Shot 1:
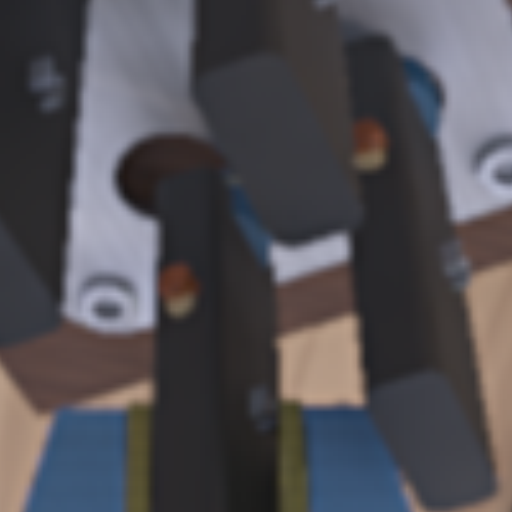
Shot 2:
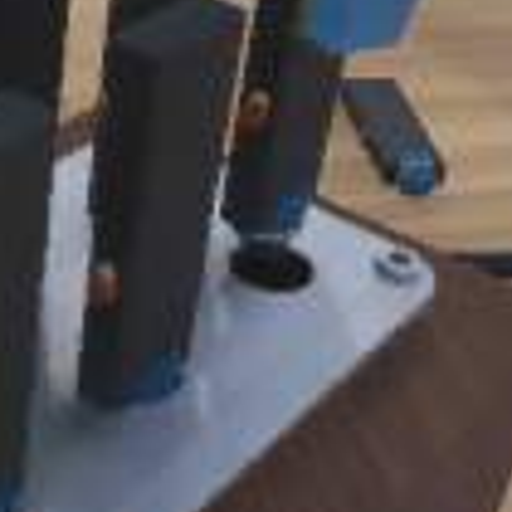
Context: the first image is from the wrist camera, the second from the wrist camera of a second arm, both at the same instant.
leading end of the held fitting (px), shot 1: [216, 187]
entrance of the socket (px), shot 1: [171, 178]
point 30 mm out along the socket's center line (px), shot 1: [167, 410]
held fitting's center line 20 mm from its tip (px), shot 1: [219, 335]
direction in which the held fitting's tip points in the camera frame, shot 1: [0.00, -0.68, 0.74]
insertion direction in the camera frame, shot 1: [0.00, -0.68, 0.74]
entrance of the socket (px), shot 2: [271, 266]
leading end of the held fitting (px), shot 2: [259, 246]
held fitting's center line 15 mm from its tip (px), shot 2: [280, 143]
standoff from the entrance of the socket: 0.2 mm
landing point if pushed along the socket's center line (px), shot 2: [259, 247]
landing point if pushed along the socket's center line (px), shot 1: [216, 186]
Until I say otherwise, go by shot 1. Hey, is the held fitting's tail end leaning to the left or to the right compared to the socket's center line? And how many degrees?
0°
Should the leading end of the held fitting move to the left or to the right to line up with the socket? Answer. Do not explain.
left
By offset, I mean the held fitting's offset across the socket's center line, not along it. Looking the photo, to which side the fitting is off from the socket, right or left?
Right
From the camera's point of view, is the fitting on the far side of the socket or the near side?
The far side
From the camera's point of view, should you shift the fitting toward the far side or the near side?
The near side
